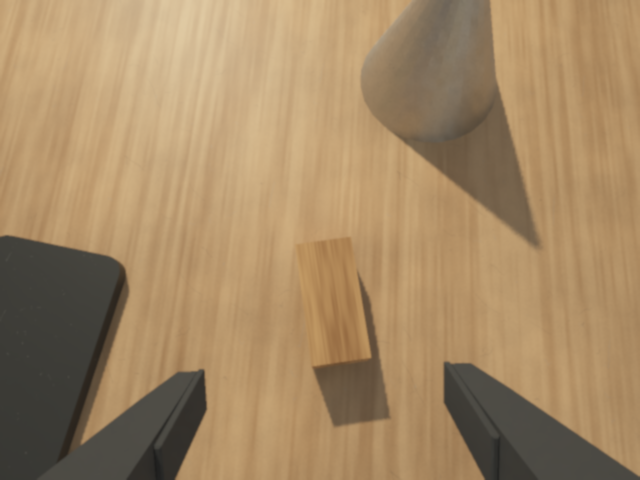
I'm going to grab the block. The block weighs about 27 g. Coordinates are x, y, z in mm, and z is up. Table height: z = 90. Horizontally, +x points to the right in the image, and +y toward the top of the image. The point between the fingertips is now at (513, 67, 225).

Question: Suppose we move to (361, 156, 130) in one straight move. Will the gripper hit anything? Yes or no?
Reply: No

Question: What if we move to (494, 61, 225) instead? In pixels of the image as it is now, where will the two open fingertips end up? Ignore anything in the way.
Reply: (125, 413) and (365, 406)
